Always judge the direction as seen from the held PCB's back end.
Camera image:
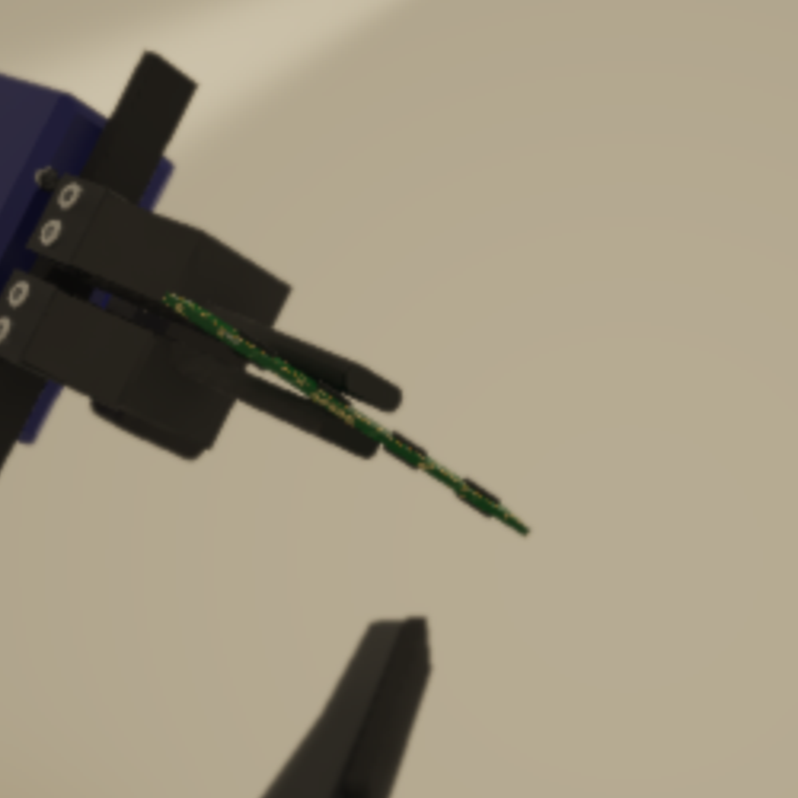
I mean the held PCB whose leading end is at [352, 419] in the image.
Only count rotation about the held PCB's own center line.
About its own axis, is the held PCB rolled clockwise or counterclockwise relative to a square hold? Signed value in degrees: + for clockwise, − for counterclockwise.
-7
